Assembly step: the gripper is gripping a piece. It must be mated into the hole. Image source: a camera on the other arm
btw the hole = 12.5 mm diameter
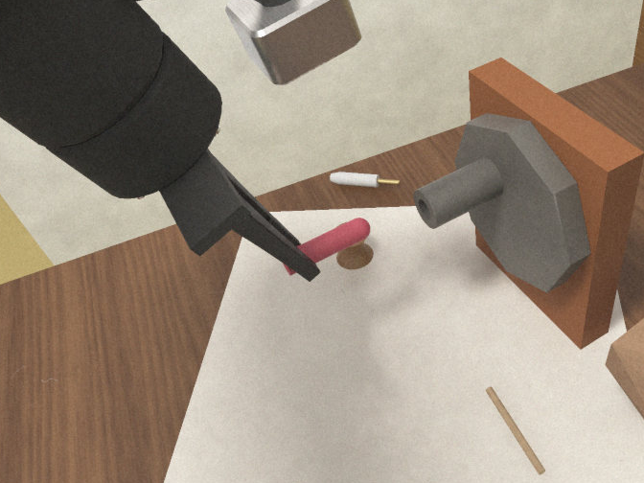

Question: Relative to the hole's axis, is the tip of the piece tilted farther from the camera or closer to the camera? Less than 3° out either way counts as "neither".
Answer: neither
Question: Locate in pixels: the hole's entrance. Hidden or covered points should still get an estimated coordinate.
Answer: (424, 209)
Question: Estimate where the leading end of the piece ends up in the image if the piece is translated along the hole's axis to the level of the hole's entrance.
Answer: (414, 202)
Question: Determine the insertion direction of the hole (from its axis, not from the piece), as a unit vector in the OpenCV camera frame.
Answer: [0.84, -0.44, 0.32]
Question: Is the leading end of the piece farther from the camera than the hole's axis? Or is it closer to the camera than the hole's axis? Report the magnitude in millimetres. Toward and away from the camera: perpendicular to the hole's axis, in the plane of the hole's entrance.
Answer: 9 mm farther
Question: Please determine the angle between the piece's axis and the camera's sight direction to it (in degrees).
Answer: 75.4
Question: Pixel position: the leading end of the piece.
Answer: (368, 224)
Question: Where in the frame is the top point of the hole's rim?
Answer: (419, 199)
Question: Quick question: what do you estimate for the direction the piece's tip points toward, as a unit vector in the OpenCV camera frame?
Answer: [0.84, -0.44, 0.32]
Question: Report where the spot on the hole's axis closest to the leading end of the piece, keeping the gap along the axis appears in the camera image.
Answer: (378, 232)
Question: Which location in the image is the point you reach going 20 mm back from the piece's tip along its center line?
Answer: (335, 240)
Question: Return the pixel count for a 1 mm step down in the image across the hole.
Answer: 1.9
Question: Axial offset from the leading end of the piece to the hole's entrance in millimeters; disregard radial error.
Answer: 29 mm
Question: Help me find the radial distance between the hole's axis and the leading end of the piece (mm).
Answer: 11
